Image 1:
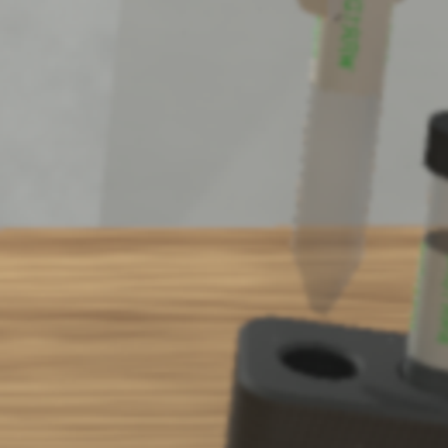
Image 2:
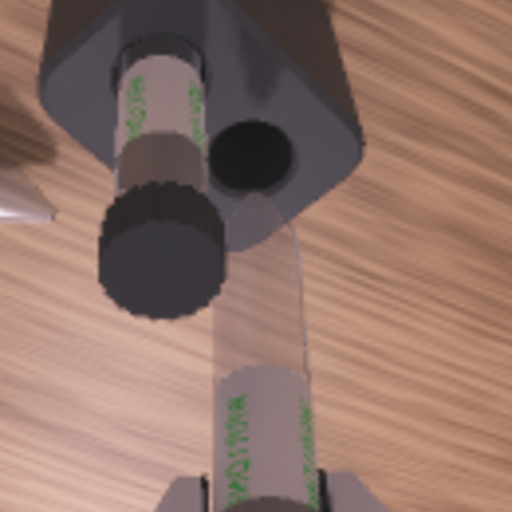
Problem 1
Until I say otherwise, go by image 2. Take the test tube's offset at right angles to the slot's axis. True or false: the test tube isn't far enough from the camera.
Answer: False
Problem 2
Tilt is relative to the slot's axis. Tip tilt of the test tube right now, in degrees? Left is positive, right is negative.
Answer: -3°
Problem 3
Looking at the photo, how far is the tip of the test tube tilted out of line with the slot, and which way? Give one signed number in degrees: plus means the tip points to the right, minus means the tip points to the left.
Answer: 3°
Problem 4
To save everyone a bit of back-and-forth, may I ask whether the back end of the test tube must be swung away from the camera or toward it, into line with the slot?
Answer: Toward
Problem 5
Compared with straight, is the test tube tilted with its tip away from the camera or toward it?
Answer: It's tilted with its tip toward the camera.
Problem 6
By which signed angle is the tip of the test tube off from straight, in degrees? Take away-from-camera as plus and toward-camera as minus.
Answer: -2°
